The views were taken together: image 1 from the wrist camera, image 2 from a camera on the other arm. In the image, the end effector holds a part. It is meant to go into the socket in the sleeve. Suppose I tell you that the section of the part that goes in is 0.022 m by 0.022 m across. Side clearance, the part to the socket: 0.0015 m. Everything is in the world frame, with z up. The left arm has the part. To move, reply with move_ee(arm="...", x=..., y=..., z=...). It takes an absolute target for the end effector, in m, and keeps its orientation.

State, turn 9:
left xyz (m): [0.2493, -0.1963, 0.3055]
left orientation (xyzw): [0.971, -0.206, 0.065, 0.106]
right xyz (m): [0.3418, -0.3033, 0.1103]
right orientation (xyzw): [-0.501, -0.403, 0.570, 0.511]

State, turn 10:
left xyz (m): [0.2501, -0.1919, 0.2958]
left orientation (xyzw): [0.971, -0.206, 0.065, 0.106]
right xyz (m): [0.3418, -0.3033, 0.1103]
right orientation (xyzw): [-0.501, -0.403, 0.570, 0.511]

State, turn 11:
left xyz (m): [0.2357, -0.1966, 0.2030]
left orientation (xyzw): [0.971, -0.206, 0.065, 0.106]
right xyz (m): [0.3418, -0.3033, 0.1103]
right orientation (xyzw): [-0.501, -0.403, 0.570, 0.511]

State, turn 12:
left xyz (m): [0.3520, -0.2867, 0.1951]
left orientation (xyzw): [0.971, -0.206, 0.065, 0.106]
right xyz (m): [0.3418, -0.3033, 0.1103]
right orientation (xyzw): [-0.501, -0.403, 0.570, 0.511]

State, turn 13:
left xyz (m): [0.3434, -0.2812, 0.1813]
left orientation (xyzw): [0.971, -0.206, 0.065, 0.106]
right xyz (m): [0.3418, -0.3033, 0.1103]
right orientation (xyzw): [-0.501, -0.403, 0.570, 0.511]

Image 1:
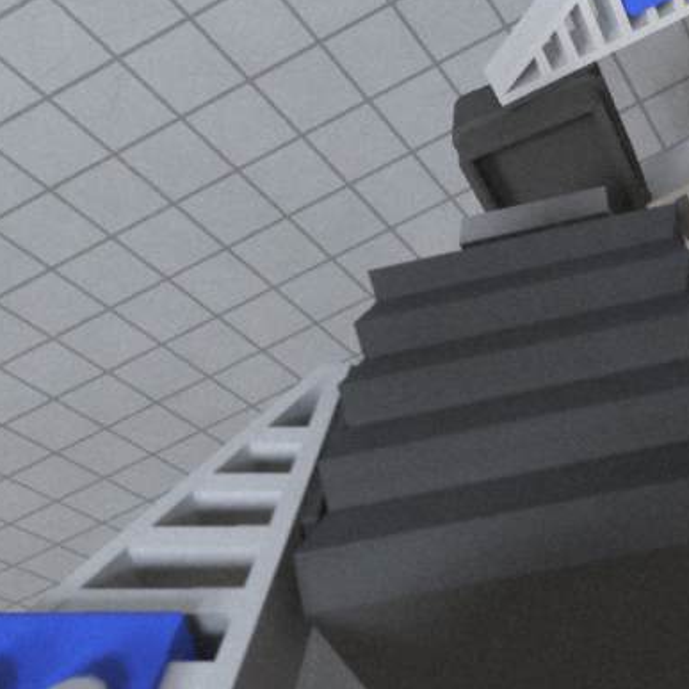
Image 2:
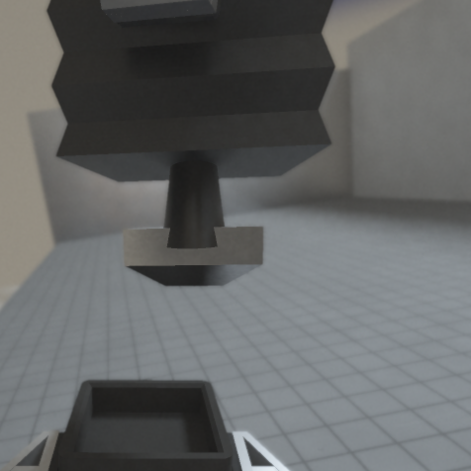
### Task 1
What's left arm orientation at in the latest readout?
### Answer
[0.971, -0.206, 0.065, 0.106]
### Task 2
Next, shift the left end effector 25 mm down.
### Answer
move_ee(arm="left", x=0.3434, y=-0.2812, z=0.1563)
